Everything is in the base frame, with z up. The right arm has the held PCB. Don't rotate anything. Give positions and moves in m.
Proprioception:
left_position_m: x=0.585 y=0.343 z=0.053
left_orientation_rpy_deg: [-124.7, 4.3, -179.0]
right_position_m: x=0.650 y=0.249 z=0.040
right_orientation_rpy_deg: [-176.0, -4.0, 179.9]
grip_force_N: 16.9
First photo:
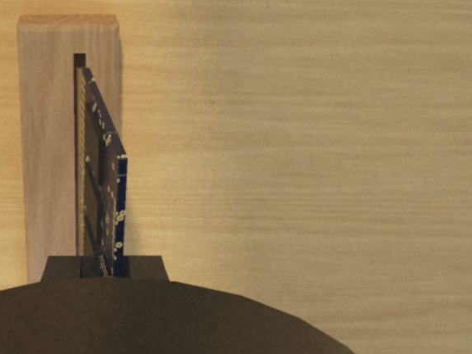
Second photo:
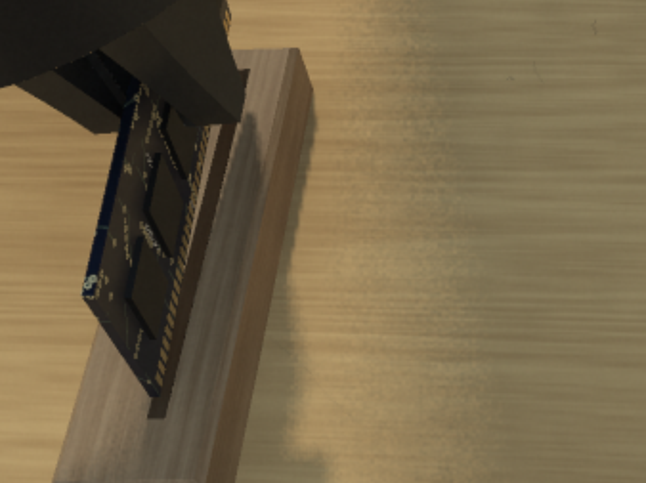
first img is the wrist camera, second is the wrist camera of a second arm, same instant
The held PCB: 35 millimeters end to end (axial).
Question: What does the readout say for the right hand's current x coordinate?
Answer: 0.650 m
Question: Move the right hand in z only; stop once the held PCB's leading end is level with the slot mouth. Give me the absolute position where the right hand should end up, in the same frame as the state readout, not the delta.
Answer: x=0.650 y=0.249 z=0.032
